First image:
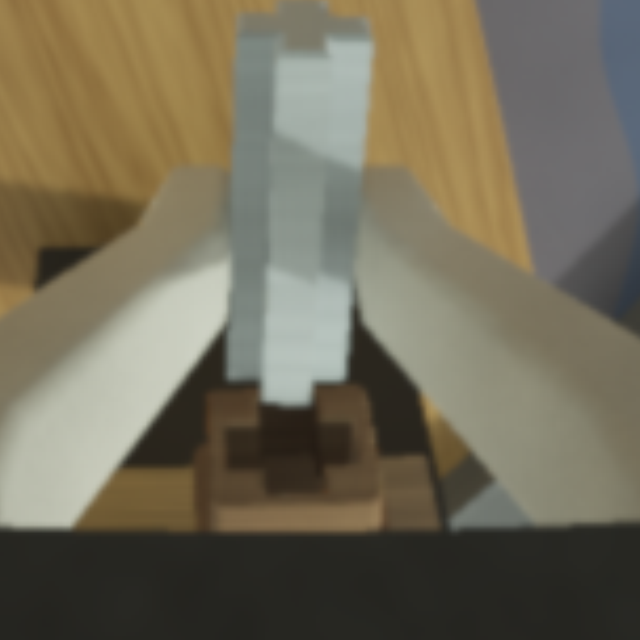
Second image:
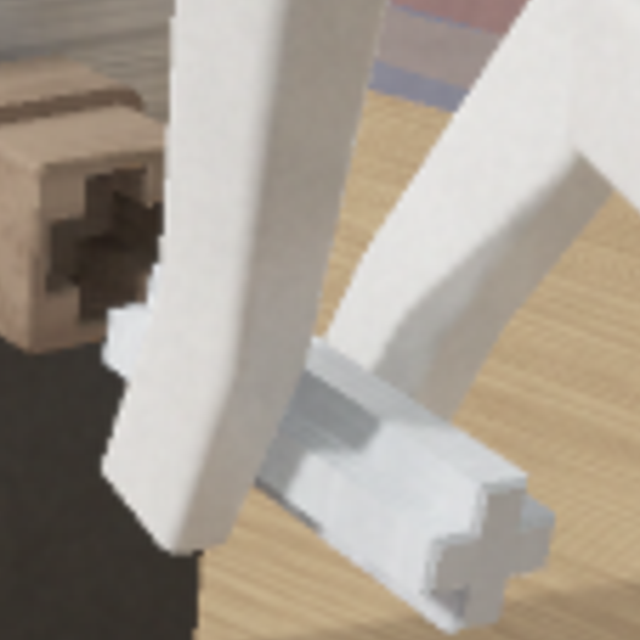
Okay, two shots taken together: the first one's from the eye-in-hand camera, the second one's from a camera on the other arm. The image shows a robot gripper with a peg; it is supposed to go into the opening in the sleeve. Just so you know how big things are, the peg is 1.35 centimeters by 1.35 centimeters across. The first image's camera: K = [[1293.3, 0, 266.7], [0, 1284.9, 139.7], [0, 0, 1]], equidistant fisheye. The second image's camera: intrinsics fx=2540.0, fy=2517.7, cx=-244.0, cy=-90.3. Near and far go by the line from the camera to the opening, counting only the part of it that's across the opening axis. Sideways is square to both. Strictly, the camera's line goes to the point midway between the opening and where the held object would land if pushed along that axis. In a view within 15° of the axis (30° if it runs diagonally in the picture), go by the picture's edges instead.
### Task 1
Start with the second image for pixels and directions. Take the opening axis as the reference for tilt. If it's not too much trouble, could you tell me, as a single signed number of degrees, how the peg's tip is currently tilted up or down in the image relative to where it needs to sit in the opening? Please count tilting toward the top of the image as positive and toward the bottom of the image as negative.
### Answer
+4°
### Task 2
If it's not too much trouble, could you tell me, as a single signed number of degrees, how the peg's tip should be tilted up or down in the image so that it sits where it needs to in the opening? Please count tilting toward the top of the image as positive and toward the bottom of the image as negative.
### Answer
-4°
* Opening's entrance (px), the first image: [291, 443]
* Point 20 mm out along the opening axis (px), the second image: [250, 322]
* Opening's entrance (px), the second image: [114, 247]
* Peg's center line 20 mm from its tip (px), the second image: [296, 419]
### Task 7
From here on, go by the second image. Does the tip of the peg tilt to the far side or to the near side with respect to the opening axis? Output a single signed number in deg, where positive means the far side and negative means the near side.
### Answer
0
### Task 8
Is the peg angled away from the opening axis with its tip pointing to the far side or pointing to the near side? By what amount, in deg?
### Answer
0°
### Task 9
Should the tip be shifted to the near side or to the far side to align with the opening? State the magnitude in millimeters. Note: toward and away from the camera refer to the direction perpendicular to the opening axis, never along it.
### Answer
Near side, 3.2 mm
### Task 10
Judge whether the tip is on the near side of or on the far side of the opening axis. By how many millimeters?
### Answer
Far side, 3.2 mm
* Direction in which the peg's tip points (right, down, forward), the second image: [-0.46, -0.28, 0.84]
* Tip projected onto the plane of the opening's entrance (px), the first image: [284, 411]
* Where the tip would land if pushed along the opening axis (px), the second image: [114, 297]
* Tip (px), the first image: [285, 368]
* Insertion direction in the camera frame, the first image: [0.00, 0.84, 0.55]
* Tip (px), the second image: [162, 324]
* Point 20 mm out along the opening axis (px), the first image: [293, 317]
